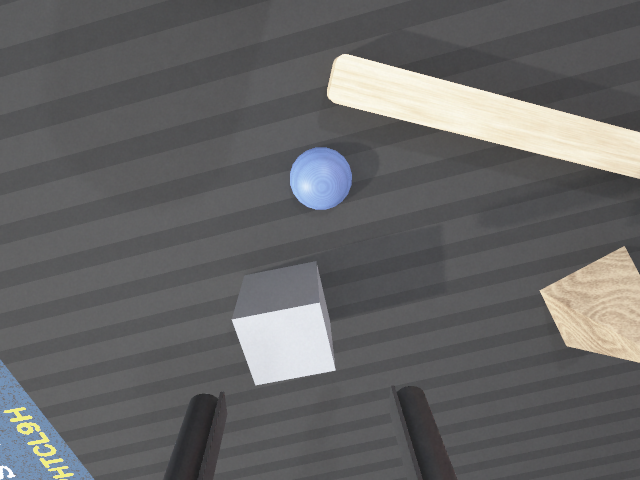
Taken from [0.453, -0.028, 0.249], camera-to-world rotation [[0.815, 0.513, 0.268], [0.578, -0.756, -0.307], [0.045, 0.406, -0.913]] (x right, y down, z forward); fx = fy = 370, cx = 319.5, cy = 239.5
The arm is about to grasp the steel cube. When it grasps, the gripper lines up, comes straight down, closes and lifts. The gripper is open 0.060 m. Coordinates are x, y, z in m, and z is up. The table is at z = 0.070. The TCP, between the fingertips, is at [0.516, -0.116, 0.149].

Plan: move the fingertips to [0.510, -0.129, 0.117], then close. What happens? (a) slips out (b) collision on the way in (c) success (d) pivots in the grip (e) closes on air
e

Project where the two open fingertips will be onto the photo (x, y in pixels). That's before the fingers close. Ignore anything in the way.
[214, 358] and [347, 354]

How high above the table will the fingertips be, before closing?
0.047 m

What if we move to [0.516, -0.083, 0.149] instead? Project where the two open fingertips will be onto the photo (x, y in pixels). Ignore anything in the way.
[274, 341] and [450, 336]

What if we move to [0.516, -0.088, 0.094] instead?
[277, 272] and [402, 269]
